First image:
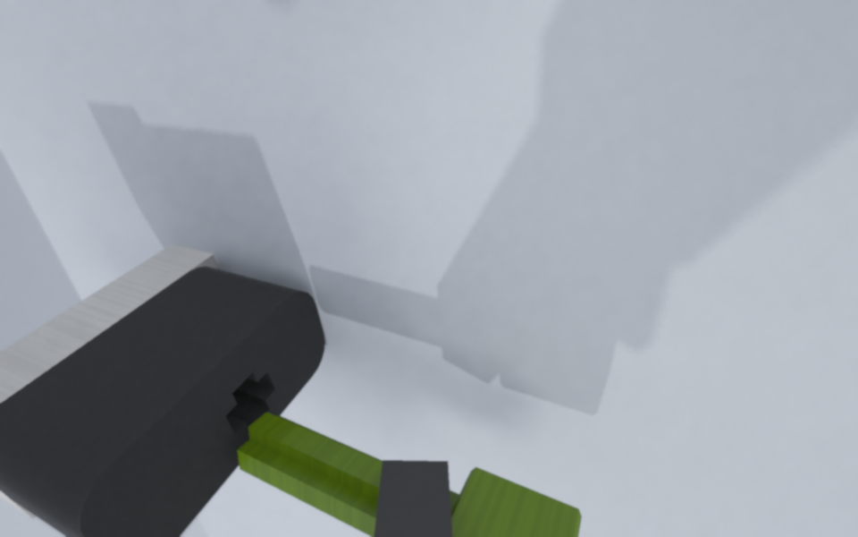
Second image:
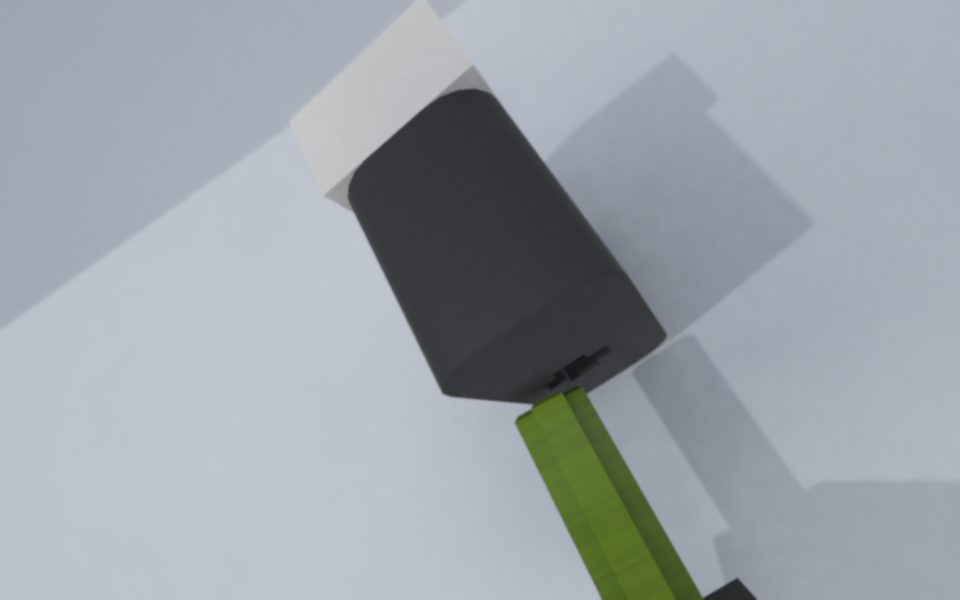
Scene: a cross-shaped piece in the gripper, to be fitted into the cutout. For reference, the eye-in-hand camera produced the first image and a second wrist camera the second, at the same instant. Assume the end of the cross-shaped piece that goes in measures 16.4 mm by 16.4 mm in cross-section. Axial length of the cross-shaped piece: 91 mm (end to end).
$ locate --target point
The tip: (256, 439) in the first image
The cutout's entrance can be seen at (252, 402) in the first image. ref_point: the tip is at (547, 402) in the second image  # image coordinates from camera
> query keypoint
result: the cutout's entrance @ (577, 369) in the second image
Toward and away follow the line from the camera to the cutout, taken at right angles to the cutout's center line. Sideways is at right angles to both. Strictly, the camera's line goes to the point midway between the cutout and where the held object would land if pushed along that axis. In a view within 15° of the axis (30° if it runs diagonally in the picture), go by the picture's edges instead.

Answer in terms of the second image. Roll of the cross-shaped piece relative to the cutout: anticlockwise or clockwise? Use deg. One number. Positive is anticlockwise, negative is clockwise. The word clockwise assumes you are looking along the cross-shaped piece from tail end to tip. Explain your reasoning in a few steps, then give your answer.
Across its tip, its midline runs from (519, 417) to (575, 388)
Matched to the cutout, that would run from (521, 418) to (574, 386)
So it's rolled about 15° clockwise
Final answer: -15
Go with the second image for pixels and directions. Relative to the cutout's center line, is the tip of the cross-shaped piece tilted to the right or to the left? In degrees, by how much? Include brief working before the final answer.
Tip at (547, 402)
30 mm back along its center line: (620, 539)
If it were straight, that would be at (625, 536)
The difference has a component of 5.7 px to the left
At about 5.09 px/mm, that's 5.7 / 5.09 = 1.1 mm
Its tail end leans asin(1.1 / 30) = 2° that way, so its tip points to the right
Final answer: right, 2°
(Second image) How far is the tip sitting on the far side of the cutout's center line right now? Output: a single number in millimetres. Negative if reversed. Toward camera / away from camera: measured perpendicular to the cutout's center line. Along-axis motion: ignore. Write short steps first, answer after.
The second image: tip at (547, 402), cutout at (577, 369)
The first image: tip at (256, 439), cutout at (252, 402)
Let g be the gap along the axis, d the offset away from the second image's camera, and s the offset to the right in the second image
s ≈ -9.7 mm
In the second image it looks 3.0 mm out along the axis: 0.98 g + 0.21 d + 0.01 s = 3.0
In the first image it looks 9.2 mm across the axis (down is positive): -0.78 d - 0.63 s = 9.2
Solving: g = 4.0 mm, d = -4.0 mm
Final answer: -4.0
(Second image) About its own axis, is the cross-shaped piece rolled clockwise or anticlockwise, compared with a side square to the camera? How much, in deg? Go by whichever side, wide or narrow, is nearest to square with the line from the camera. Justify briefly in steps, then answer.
Across its tip, its midline runs from (519, 417) to (575, 388)
Square to the camera, that would run from (519, 417) to (575, 388)
So it's rolled about 0°
Final answer: 0°
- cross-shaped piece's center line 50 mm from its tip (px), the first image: (404, 509)
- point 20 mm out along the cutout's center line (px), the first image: (305, 423)
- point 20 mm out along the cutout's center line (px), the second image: (626, 448)
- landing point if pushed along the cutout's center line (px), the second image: (538, 387)
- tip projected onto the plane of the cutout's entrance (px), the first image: (246, 435)
